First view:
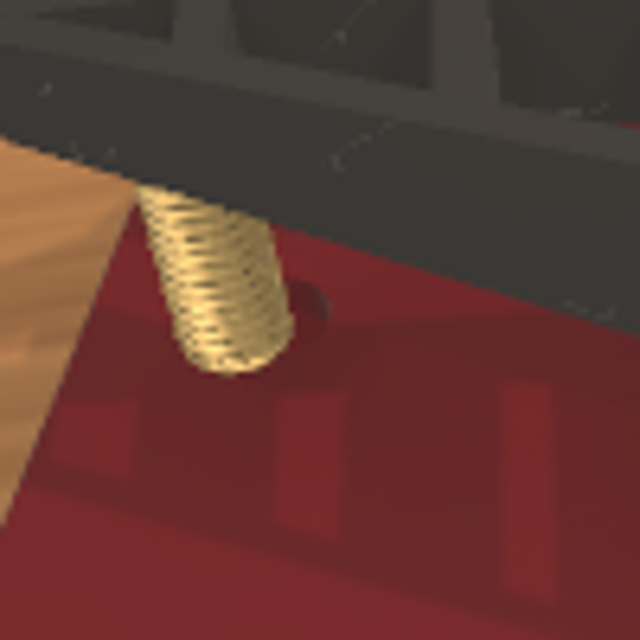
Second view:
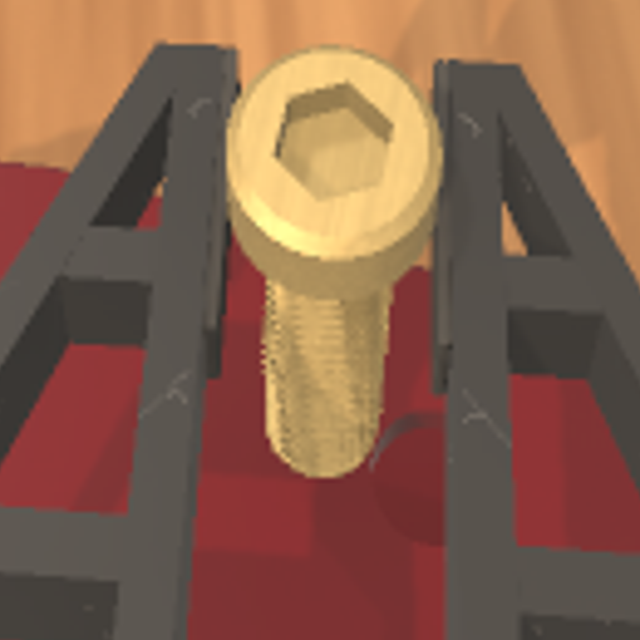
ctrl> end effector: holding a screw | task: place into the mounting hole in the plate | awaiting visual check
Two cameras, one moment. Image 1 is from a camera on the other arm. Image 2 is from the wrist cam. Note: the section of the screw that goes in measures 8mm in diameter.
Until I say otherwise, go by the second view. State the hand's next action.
Move the screw 7.9 mm right and 0.7 mm toward the camera. Then push it straight in.
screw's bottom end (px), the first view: (236, 336)
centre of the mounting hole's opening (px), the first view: (273, 316)
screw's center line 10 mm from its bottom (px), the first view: (207, 223)
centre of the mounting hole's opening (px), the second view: (431, 476)
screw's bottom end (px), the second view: (322, 417)
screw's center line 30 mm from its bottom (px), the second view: (331, 207)
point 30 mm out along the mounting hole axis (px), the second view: (456, 283)
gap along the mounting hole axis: 5.3 mm
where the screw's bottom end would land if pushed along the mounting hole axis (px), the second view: (321, 447)
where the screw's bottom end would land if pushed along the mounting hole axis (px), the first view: (250, 392)
